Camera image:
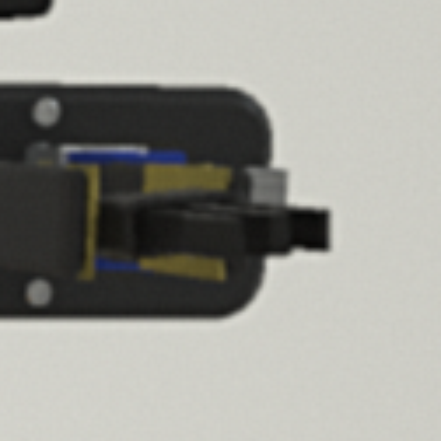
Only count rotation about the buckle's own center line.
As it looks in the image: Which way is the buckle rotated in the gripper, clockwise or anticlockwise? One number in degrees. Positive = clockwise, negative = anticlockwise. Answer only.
-6.1
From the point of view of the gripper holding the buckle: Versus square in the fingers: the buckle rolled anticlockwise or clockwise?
clockwise
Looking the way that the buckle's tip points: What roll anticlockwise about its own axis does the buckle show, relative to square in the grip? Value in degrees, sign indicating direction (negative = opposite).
-6.1
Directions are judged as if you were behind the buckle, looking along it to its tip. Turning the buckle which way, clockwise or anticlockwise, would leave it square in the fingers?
anticlockwise
